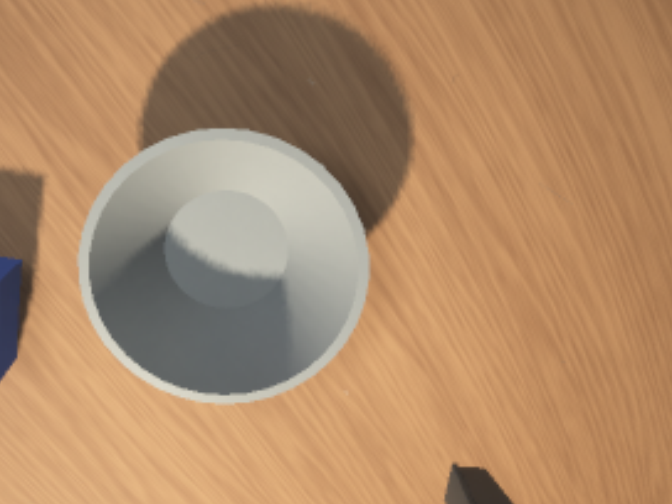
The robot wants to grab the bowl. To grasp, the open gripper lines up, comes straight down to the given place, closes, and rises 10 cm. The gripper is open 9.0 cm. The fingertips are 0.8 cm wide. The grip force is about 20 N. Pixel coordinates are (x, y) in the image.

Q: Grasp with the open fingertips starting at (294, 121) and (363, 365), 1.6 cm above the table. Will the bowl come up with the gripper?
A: No
